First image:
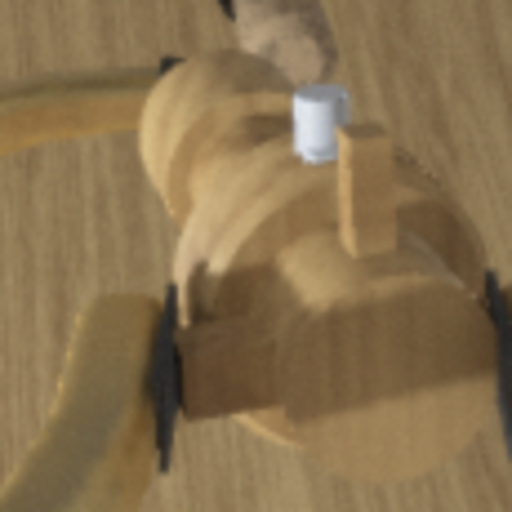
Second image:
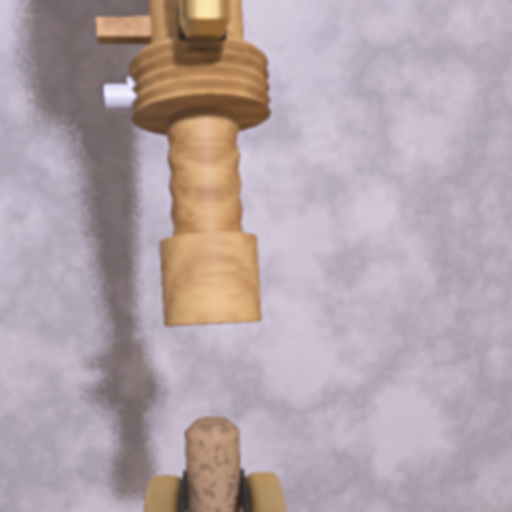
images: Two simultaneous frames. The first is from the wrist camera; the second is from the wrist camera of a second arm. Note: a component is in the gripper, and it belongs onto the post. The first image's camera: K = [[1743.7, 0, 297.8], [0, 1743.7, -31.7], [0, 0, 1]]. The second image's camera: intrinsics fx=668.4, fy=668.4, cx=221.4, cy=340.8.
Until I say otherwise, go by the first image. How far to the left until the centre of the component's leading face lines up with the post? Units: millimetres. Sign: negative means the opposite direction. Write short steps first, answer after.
Leading end at (221, 129), post at (293, 62)
Gap along the axis ≈ 21.1 mm
Pushed straight on, it lands at (212, 66)
Its miss has a component of 80.1 px to the left
Scale that way ≈ 8.66 px/mm
Offset = 80.1 / 8.66 = 9.2 mm
=> -9.2
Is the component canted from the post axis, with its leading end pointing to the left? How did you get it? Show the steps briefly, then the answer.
Leading end at (221, 129)
50 mm back along its center line: (365, 335)
If it were straight, that would be at (254, 352)
The difference has a component of 111.6 px to the right
At about 13.1 px/mm, that's 111.6 / 13.1 = 8.5 mm
Its tail end leans asin(8.5 / 50) = 10° that way, so its leading end points to the left
=> yes
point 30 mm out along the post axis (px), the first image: (320, 153)
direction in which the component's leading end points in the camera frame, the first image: [-0.26, -0.23, 0.94]
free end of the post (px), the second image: (211, 421)
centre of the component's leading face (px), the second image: (213, 324)
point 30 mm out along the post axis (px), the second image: (206, 269)
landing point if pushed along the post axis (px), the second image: (216, 437)
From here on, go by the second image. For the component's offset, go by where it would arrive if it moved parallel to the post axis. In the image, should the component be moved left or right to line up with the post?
Left
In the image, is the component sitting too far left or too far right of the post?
Right
